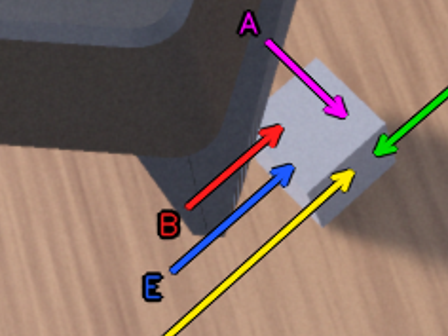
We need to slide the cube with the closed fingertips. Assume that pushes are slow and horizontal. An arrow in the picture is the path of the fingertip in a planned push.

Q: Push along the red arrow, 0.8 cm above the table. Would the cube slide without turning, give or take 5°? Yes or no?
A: No
